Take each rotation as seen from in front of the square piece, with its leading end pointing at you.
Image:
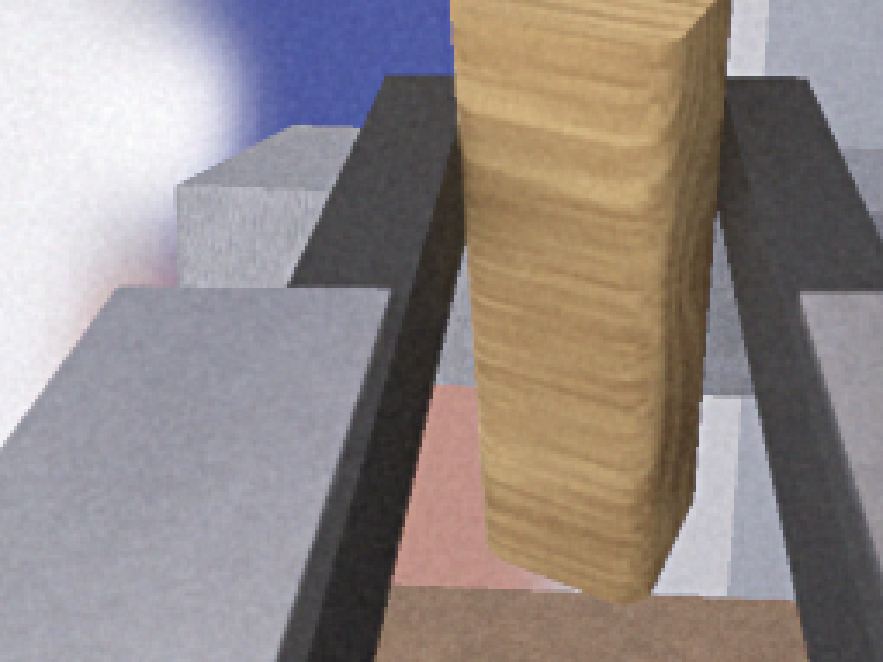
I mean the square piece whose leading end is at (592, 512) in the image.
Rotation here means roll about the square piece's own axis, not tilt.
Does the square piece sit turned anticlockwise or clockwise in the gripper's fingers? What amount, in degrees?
Anticlockwise, 23°

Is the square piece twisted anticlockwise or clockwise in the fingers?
Anticlockwise

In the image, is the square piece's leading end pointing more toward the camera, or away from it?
Away
